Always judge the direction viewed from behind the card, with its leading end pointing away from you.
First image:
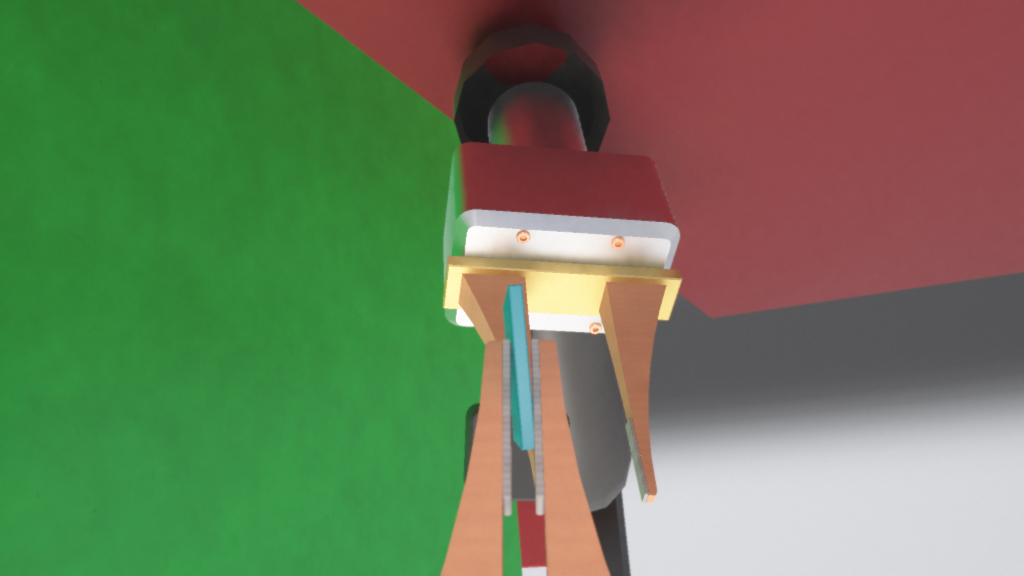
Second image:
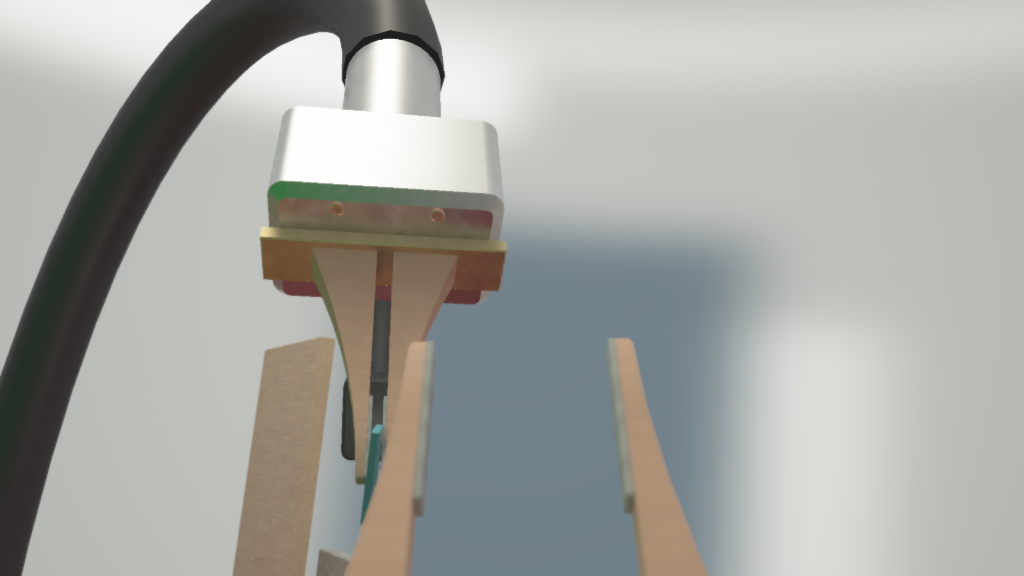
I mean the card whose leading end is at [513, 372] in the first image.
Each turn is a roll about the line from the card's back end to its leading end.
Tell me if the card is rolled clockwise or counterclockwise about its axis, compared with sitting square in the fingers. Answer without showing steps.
Counterclockwise

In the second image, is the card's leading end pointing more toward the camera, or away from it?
Toward
